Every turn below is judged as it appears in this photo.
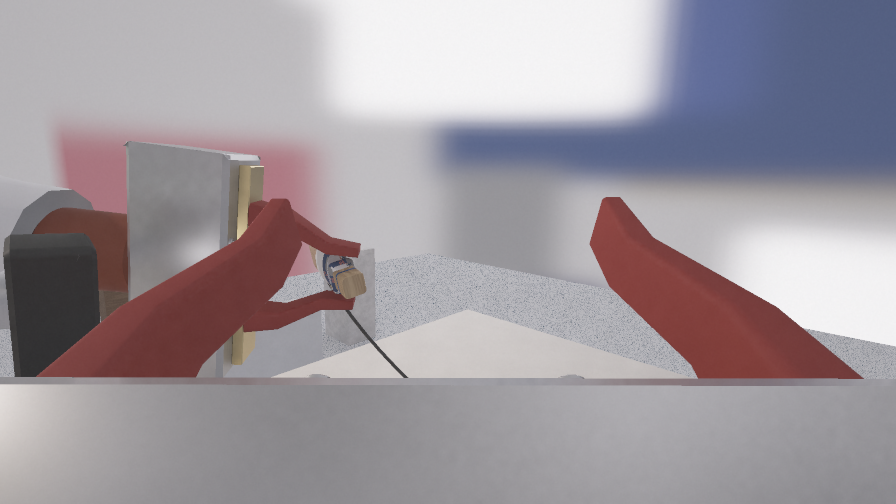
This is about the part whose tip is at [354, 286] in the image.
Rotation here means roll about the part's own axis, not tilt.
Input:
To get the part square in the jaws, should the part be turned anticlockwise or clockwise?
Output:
Clockwise
